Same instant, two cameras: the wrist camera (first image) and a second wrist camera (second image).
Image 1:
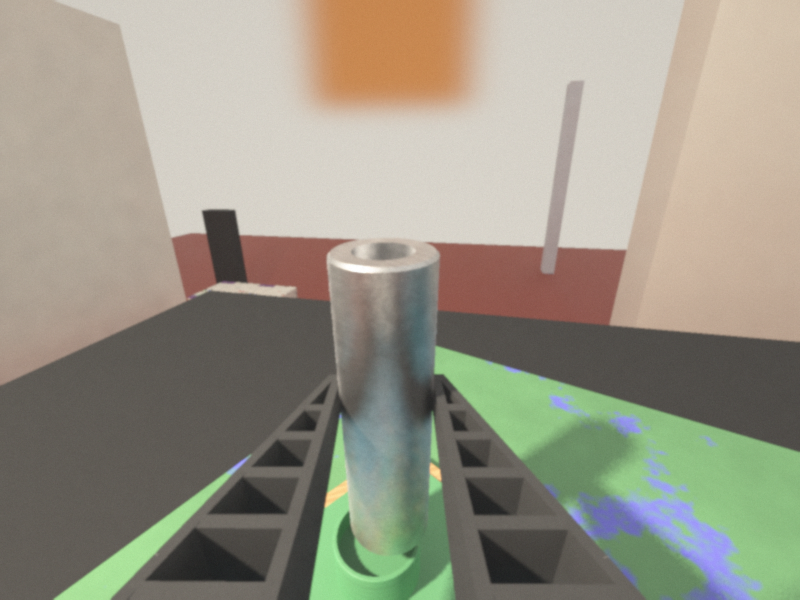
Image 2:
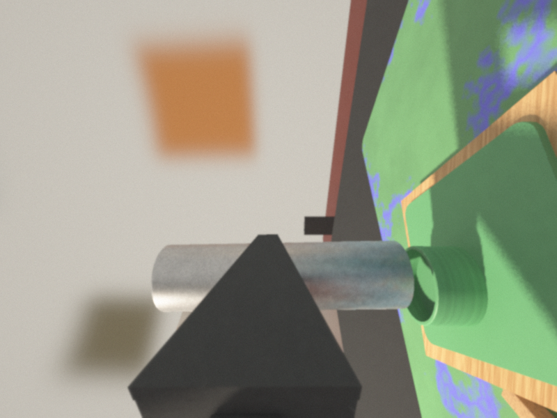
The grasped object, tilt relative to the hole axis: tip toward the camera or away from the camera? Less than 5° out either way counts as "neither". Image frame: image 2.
neither

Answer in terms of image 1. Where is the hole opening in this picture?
(376, 533)

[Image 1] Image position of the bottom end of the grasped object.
(389, 515)

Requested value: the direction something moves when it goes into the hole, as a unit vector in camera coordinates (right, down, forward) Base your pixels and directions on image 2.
[1.00, 0.00, -0.07]

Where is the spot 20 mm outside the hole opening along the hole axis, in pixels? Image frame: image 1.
(375, 503)

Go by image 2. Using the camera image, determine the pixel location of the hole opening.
(414, 284)

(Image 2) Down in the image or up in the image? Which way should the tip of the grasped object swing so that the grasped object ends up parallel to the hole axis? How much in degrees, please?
Down, 2°

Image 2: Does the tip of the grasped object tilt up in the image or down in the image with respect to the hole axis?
Up

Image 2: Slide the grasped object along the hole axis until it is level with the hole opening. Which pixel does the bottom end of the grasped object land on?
(416, 273)

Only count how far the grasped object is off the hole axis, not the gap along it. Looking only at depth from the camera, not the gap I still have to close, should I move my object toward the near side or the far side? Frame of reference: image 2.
Toward the far side.

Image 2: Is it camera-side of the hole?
Yes.

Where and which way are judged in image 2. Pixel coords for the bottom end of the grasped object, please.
(395, 273)

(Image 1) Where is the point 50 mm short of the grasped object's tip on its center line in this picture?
(387, 434)

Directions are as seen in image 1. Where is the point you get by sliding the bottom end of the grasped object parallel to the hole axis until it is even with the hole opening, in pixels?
(389, 531)

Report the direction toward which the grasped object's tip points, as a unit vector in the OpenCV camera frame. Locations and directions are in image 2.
[1.00, -0.02, -0.03]

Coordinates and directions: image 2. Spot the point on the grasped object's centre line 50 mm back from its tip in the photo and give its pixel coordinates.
(305, 275)

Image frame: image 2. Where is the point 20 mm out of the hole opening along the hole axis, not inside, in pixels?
(377, 283)

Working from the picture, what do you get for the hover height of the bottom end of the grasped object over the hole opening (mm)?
10.8 mm

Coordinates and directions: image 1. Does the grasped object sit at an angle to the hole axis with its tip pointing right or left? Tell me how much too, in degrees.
0°
